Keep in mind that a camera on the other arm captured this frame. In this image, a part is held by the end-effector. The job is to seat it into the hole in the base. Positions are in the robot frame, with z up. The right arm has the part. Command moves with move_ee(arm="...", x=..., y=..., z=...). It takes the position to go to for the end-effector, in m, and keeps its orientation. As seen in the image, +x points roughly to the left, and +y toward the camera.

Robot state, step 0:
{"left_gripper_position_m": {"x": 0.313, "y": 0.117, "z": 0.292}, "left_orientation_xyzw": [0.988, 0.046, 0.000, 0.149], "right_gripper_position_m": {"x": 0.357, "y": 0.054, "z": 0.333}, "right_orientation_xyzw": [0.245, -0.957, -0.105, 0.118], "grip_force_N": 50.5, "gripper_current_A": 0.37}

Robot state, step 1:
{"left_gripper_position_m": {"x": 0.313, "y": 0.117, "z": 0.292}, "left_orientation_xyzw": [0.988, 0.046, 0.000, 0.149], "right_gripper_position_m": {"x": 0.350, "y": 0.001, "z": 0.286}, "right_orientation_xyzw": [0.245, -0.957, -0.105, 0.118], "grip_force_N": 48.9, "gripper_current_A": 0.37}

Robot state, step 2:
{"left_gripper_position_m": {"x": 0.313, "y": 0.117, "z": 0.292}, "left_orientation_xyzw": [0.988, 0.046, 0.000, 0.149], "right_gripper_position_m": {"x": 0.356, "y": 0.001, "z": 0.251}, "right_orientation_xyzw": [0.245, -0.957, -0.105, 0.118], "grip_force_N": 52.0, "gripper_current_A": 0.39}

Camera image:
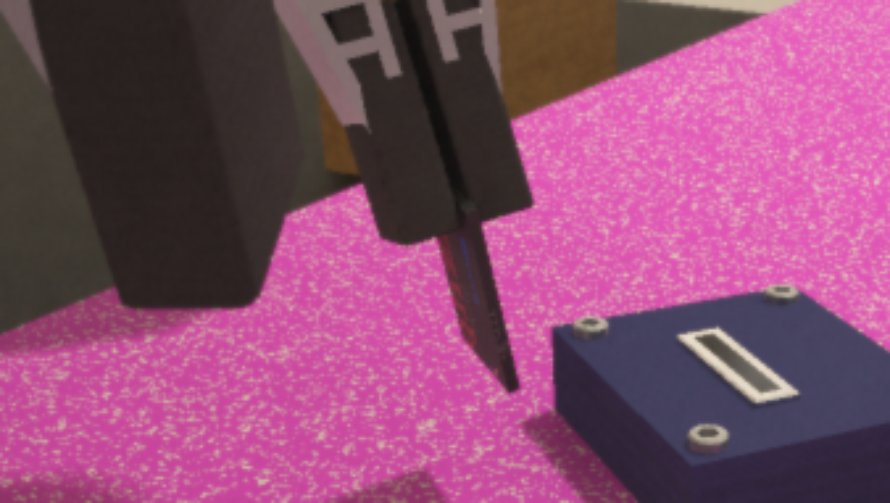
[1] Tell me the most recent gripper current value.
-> 0.39 A
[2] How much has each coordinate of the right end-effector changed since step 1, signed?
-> {"x": 0.006, "y": 0.000, "z": -0.035}
